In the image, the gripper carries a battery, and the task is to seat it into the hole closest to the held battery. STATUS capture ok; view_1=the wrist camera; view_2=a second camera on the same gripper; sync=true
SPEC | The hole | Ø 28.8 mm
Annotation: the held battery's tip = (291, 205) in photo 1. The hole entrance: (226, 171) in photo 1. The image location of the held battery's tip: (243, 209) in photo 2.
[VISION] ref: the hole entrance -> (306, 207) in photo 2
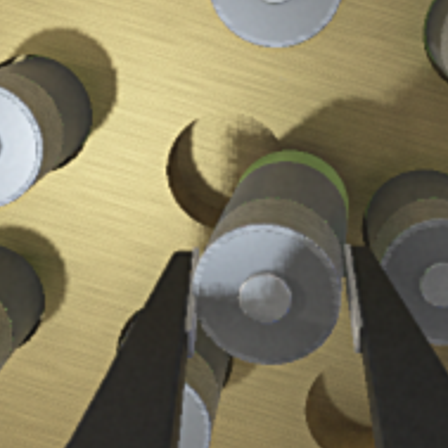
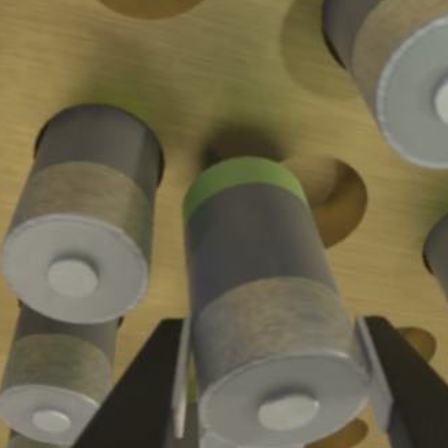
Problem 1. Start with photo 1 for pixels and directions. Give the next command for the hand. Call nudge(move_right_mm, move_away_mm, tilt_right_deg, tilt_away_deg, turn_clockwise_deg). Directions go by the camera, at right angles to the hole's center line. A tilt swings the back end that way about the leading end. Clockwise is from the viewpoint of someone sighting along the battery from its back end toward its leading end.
nudge(-16.3, -1.9, 3, -2, 0)
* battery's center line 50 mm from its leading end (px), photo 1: (265, 296)
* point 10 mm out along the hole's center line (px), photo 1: (222, 182)
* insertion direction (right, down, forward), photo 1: [0.07, -0.14, 0.99]
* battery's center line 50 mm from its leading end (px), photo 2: (286, 407)
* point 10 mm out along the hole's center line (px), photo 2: (314, 236)
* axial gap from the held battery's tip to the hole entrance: 7.4 mm
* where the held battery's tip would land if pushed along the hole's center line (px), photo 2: (240, 188)
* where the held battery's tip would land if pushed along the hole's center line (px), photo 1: (292, 196)
